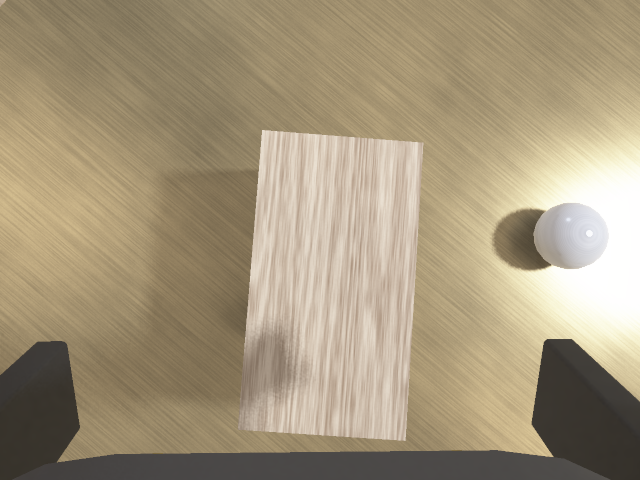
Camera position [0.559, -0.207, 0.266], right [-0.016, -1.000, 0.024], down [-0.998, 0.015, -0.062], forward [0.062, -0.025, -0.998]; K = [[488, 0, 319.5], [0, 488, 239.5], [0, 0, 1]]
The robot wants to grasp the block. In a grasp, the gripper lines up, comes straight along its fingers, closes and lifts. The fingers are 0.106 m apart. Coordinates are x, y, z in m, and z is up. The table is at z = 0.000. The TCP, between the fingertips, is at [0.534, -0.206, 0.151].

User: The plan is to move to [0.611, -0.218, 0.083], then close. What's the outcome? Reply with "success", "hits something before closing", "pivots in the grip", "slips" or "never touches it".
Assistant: never touches it

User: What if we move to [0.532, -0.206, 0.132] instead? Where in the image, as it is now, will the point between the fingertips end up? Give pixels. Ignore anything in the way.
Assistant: [305, 371]

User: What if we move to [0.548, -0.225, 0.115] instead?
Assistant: [367, 305]

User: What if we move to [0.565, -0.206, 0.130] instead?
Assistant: [306, 248]

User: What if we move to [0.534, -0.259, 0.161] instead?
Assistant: [556, 388]

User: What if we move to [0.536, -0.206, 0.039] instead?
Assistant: [308, 320]

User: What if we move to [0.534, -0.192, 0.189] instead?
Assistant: [216, 440]
